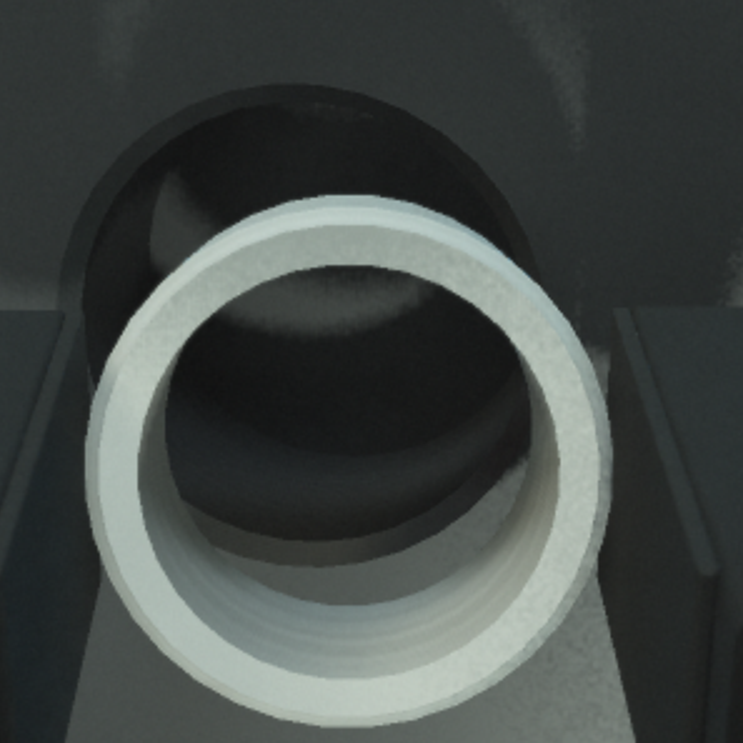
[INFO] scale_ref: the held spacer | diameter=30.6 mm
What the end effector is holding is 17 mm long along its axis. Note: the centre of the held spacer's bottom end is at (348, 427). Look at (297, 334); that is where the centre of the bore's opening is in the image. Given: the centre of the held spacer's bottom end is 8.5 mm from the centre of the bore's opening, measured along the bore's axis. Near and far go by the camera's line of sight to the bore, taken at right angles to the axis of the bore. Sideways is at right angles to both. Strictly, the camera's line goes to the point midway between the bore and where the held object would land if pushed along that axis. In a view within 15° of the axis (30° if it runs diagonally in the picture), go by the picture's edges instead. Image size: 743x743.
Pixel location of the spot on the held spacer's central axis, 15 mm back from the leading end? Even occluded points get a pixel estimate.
(348, 467)
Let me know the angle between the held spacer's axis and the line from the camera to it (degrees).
9°
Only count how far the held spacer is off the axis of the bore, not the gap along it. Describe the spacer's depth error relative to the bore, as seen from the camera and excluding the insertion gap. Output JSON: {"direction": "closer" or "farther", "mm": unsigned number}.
{"direction": "farther", "mm": 1.0}
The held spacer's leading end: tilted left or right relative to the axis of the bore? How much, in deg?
left, 3°
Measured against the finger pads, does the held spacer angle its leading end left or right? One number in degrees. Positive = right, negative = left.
0
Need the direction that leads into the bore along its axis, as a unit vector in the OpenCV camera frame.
[0.16, -0.29, 0.94]
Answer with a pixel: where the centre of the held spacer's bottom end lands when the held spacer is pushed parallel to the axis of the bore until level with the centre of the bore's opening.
(366, 391)
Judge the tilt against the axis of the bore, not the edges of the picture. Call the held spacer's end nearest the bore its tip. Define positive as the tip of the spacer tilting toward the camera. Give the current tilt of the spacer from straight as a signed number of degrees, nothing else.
-12
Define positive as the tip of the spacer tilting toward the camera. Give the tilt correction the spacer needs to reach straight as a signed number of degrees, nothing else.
12
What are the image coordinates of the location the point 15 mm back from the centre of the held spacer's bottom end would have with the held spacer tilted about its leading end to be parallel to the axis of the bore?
(310, 503)
